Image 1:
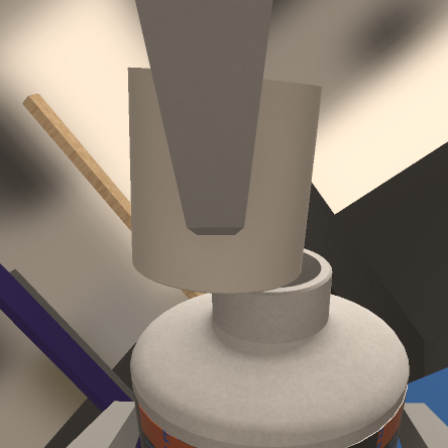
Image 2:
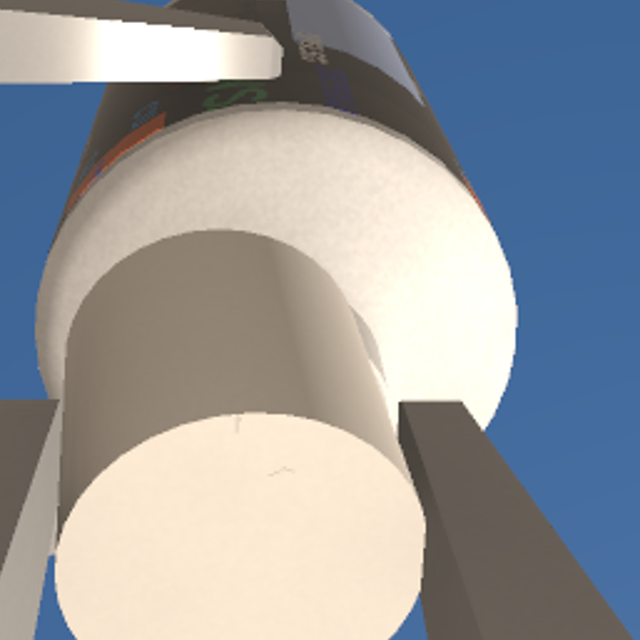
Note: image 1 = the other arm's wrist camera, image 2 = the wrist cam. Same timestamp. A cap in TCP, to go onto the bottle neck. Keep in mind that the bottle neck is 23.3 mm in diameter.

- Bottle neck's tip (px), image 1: (271, 265)
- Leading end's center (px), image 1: (218, 263)
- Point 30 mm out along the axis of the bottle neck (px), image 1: (274, 96)
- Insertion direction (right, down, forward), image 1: [-0.02, 0.87, 0.48]
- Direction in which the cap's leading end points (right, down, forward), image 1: [-0.09, 0.92, 0.39]
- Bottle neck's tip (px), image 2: (281, 424)
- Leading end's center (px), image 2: (212, 358)
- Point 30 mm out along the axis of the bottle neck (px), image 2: (295, 620)
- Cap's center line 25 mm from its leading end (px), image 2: (237, 528)
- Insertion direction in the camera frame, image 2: [0.01, -0.34, 0.94]
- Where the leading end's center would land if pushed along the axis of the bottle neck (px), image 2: (213, 340)
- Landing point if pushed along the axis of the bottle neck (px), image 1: (219, 282)
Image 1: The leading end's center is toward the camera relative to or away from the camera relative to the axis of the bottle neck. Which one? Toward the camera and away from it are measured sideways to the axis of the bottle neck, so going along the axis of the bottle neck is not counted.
Toward
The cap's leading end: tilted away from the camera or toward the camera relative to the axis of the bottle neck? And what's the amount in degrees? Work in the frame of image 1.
Toward, 6 deg
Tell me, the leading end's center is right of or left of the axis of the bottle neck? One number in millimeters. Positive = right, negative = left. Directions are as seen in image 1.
-10
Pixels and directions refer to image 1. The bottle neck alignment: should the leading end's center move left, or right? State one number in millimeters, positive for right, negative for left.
10
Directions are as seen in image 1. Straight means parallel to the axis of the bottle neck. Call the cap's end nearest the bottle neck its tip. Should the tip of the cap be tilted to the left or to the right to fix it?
The tip should be tilted to the right.
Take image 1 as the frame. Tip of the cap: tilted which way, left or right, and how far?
4° to the left
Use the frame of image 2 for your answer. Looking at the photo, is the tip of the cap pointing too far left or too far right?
It's pointing too far left.
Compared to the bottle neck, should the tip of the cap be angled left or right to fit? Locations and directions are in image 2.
Right.
